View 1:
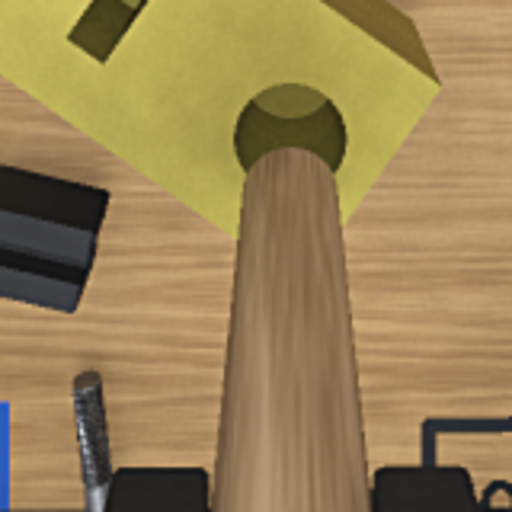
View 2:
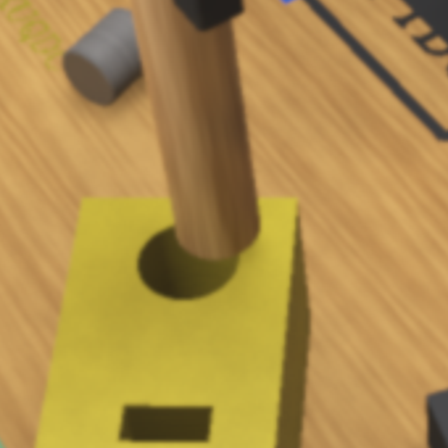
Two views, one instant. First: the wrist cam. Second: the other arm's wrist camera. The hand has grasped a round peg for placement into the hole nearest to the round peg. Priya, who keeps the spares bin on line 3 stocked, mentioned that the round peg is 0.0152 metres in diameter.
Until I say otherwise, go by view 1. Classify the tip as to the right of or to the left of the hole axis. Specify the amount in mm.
0 mm
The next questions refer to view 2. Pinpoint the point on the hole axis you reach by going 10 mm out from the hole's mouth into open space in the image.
[180, 223]
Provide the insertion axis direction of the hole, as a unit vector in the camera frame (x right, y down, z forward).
[0.05, 0.58, 0.81]
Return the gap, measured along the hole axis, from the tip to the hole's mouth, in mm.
5
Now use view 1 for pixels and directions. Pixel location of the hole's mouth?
[290, 139]
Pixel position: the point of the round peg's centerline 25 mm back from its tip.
[290, 289]
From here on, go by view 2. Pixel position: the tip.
[218, 227]
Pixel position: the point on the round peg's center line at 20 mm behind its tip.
[205, 147]
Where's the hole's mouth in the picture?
[188, 260]
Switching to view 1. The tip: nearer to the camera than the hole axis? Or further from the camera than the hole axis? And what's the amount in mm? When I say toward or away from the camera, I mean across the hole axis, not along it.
7 mm further
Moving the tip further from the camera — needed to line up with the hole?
No
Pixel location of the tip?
[290, 195]
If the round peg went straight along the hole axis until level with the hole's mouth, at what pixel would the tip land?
[290, 181]
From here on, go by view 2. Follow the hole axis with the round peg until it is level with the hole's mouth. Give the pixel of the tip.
[221, 243]
